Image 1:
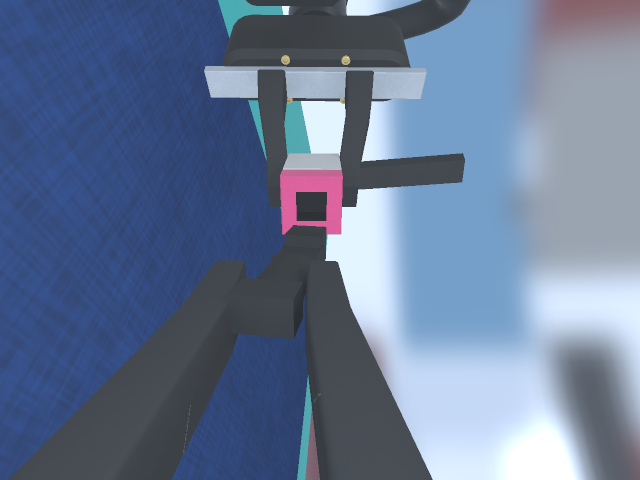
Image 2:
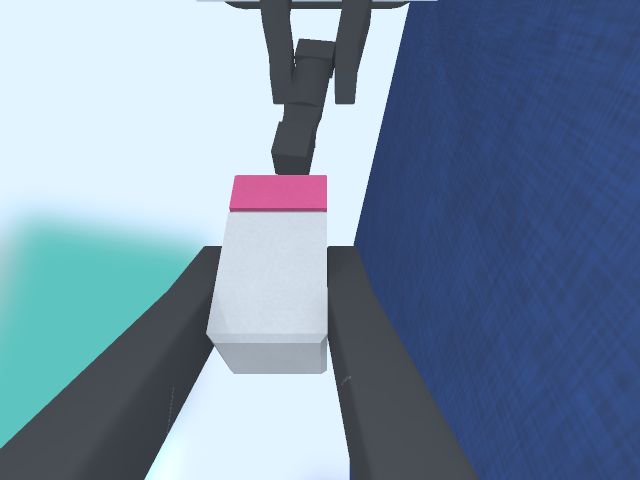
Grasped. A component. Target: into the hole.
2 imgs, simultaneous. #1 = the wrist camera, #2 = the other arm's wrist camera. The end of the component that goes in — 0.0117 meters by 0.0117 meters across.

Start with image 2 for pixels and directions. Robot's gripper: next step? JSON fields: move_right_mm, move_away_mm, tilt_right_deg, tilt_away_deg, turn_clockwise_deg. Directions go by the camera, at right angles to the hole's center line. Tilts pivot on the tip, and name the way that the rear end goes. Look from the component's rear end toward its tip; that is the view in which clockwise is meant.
{"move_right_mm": -0.7, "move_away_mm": -5.6, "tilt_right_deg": -7, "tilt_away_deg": 9, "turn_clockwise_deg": 0}
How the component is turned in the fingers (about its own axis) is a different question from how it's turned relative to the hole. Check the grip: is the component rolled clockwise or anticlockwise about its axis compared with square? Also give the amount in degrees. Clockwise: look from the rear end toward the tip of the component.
1 deg clockwise
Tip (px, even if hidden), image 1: (310, 241)
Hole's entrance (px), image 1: (311, 206)
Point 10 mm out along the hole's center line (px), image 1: (310, 215)
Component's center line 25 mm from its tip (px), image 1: (294, 265)
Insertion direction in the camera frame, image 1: [0.00, -0.41, 0.91]
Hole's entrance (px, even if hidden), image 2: (284, 204)
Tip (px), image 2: (290, 166)
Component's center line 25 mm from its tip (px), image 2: (303, 111)
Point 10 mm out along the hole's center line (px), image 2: (286, 178)
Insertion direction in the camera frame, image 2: [0.00, 0.82, -0.57]
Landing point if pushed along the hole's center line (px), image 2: (286, 216)
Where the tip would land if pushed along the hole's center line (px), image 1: (311, 220)
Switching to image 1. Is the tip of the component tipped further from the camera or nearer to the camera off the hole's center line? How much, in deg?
7 deg further
